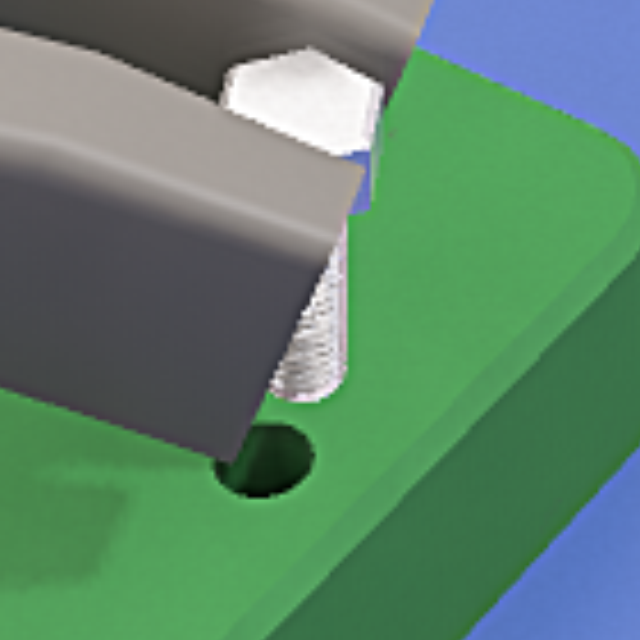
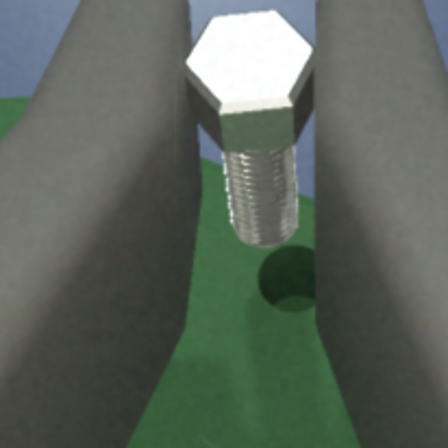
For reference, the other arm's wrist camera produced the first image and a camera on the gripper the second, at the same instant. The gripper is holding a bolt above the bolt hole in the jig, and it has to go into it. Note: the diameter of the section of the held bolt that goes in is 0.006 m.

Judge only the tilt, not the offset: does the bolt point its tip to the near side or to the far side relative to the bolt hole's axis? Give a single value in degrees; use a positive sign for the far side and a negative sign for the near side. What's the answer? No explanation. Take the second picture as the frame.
-6
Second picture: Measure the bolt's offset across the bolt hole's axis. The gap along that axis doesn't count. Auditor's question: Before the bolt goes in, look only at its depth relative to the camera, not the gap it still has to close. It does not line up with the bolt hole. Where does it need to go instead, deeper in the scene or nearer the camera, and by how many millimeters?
Nearer the camera, 3 mm
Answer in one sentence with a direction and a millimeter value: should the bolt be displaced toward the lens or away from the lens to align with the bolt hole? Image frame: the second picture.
It should be displaced 3 mm toward the lens.
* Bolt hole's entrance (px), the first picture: (263, 459)
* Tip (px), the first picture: (301, 371)
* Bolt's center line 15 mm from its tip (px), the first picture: (299, 205)
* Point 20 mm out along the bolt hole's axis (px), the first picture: (222, 242)
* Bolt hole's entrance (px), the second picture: (294, 278)
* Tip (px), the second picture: (265, 222)
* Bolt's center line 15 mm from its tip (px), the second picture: (256, 123)
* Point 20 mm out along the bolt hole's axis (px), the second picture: (288, 179)
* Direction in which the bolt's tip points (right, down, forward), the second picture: [0.01, 0.59, 0.81]
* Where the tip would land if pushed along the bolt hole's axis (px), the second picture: (268, 252)
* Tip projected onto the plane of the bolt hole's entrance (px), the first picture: (312, 438)
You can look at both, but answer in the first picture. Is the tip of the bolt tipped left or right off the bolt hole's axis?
Left
